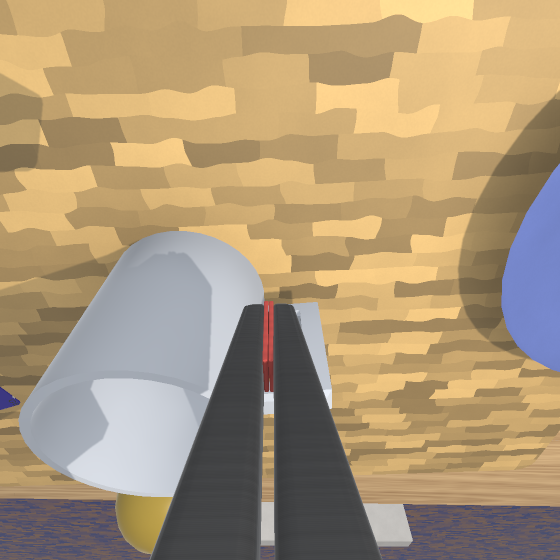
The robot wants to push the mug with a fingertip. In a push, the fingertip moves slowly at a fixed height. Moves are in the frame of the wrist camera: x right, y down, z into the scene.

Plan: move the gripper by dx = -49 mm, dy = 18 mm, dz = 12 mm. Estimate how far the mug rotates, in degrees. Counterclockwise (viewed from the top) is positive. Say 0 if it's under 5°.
22

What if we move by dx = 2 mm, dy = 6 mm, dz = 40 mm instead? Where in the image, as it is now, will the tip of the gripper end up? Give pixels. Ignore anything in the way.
[276, 320]

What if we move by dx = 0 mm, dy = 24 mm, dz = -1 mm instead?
[269, 404]

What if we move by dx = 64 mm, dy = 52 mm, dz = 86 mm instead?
[396, 397]

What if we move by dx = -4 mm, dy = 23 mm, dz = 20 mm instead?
[257, 379]

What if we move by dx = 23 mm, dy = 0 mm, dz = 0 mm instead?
[350, 316]

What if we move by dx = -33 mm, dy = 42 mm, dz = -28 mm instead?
[96, 542]

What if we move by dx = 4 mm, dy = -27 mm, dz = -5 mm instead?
[285, 217]

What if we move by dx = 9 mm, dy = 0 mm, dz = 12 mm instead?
[298, 312]
